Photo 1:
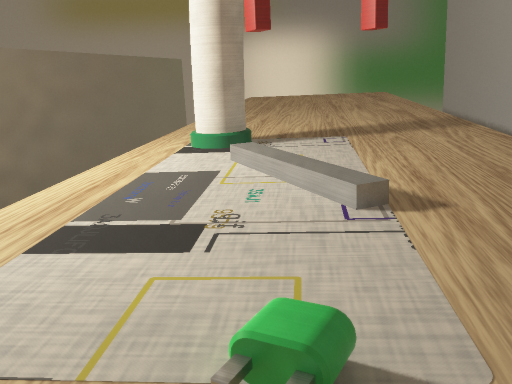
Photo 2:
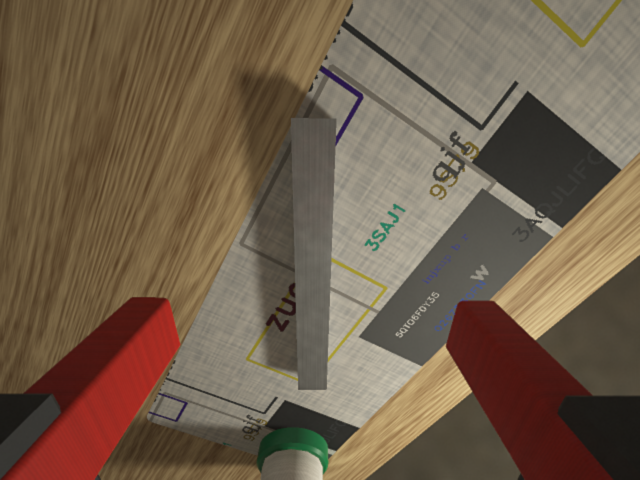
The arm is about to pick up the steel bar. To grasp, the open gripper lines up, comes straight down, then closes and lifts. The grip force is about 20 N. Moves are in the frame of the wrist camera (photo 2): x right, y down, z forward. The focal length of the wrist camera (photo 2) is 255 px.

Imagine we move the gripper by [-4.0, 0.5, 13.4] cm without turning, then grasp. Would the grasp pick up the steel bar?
No

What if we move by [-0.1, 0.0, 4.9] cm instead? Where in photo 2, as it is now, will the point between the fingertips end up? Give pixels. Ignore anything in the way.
[315, 293]

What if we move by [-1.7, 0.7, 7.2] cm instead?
[290, 297]

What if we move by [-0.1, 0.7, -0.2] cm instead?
[310, 347]

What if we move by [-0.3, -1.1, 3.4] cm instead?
[309, 278]
